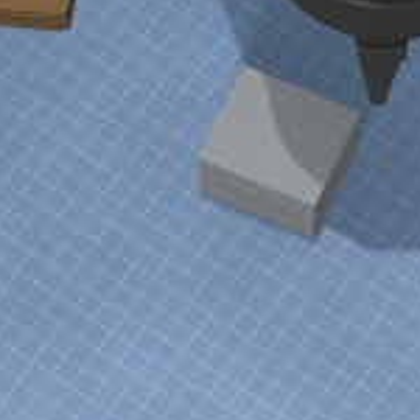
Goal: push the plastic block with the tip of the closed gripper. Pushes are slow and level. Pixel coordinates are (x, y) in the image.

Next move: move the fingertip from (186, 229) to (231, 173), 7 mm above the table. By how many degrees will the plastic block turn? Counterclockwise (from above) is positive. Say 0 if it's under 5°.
-21
